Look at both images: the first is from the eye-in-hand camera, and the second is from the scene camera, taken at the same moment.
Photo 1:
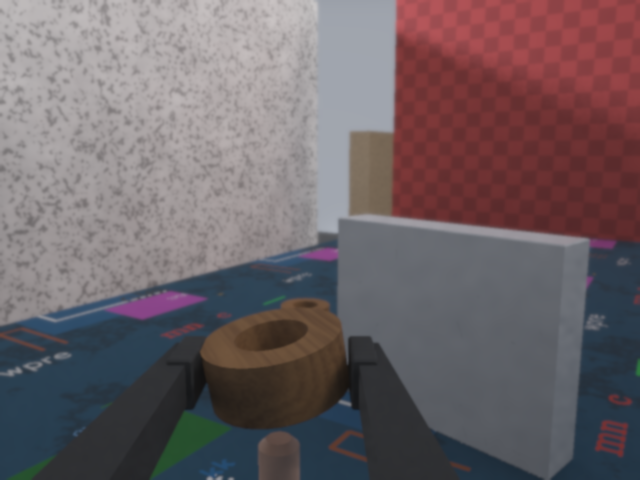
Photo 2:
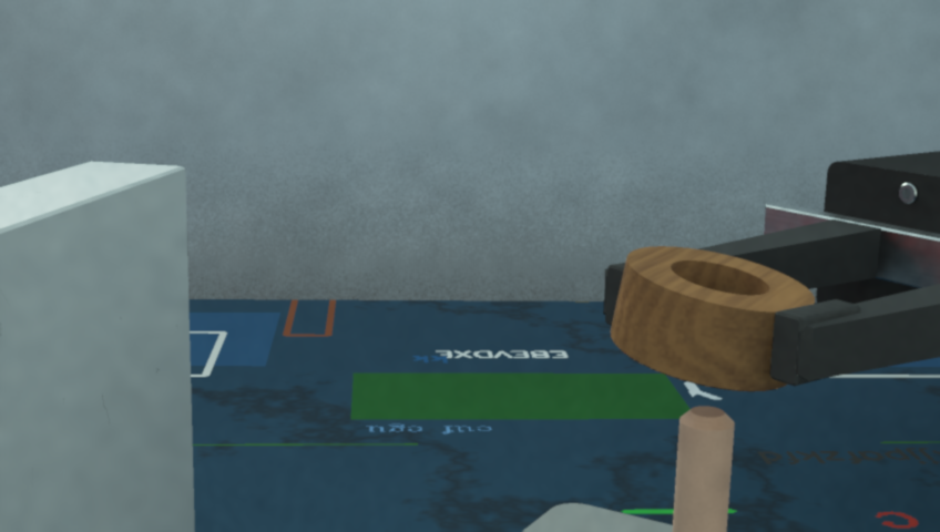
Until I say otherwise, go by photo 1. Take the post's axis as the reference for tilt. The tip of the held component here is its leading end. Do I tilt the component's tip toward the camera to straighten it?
Yes.
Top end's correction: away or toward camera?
away
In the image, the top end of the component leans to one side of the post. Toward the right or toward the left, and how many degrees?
Toward the left, 9°
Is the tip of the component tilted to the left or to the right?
The tip is tilted to the right.
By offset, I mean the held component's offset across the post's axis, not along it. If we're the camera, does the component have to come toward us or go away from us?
toward us
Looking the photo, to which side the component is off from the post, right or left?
Right
